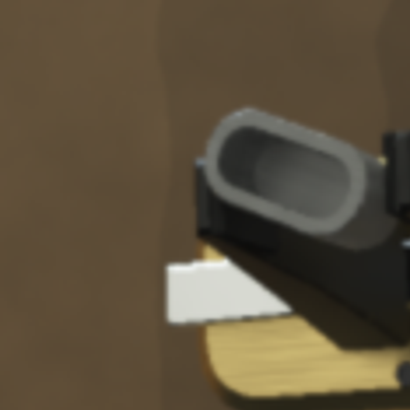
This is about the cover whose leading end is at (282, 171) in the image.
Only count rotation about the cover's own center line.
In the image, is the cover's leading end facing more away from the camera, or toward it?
toward
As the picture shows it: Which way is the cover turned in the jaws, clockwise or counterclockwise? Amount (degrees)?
26 deg clockwise
